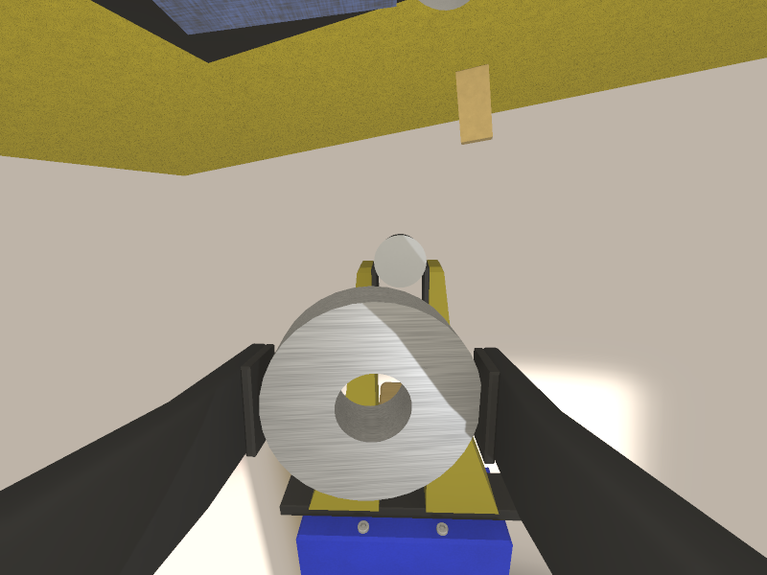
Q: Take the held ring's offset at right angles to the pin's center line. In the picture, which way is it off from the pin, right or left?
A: left
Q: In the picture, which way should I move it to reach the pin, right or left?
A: right
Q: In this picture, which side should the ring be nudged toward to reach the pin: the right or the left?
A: It should be nudged toward the right.
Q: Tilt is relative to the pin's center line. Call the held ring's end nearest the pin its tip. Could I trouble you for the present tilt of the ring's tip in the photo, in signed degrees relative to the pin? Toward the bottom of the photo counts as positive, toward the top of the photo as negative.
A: -6°
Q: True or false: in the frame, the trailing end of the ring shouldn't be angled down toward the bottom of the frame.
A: True
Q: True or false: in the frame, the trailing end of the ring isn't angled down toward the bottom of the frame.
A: False
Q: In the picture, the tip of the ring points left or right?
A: left
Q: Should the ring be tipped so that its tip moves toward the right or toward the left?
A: Its tip should move toward the right.
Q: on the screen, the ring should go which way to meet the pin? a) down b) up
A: b
